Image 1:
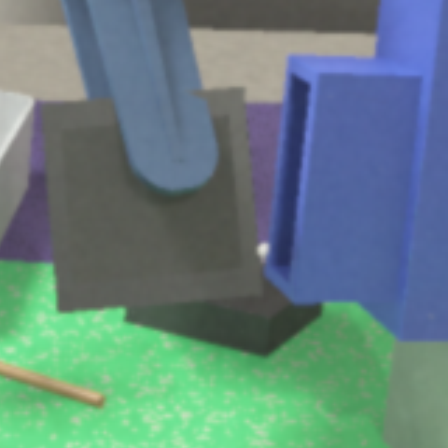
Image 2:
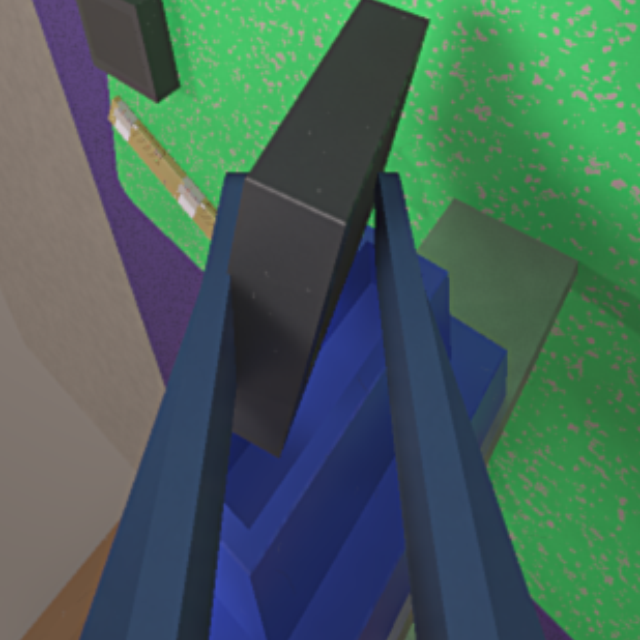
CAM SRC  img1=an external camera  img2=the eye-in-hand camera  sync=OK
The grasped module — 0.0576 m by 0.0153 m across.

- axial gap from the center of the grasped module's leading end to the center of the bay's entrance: 13 mm
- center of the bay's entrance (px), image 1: (290, 177)
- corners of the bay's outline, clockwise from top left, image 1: (290, 71), (311, 83), (289, 284), (270, 266)
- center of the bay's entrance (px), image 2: (318, 358)
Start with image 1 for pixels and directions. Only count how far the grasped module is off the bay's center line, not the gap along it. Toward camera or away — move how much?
4 mm away from the camera.
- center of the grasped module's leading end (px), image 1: (251, 190)
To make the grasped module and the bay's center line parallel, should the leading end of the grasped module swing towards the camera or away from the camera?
away
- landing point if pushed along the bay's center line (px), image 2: (307, 335)
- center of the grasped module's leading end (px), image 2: (301, 294)
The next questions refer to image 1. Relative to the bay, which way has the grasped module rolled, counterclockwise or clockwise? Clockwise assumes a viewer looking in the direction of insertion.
counterclockwise
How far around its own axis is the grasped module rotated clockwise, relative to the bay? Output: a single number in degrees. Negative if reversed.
-18
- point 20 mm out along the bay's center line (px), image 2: (308, 294)
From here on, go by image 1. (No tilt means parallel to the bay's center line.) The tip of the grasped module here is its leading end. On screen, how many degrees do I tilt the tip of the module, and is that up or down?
6°, down
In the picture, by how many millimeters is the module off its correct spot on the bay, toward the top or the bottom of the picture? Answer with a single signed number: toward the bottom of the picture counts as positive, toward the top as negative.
+4 mm
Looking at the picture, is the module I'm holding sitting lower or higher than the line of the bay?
lower
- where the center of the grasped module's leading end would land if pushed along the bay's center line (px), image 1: (295, 190)
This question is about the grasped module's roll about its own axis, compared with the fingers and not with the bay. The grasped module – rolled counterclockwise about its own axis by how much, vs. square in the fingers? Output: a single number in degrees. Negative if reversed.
-21
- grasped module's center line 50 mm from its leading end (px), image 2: (349, 110)
